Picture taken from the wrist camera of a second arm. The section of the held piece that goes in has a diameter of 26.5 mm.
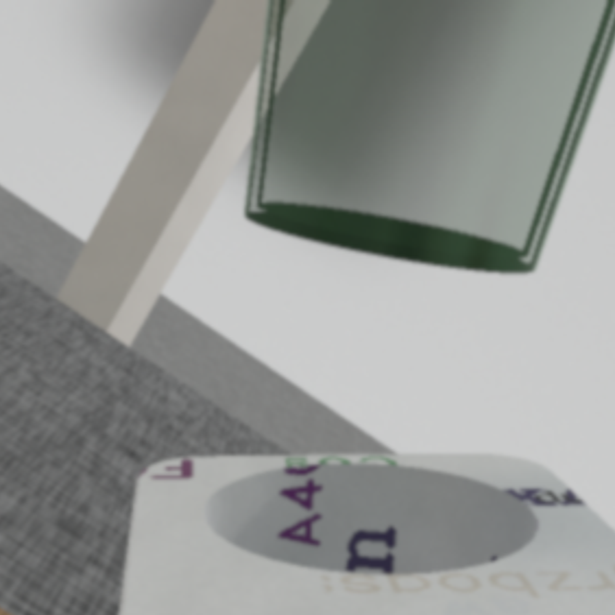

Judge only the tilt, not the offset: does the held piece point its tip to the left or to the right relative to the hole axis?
Left
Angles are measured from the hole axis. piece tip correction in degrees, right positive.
9
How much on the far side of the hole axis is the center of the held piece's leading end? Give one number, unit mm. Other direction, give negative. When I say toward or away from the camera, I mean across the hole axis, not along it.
+2.2
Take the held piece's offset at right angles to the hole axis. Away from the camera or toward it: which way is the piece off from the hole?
away
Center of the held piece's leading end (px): (388, 240)
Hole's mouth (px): (367, 510)
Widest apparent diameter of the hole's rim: 333 px
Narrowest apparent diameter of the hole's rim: 110 px
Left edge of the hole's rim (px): (206, 503)
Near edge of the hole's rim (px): (362, 573)
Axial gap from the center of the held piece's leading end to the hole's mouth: 24.9 mm
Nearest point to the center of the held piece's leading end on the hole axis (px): (386, 242)
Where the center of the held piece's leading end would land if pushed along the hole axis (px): (369, 503)
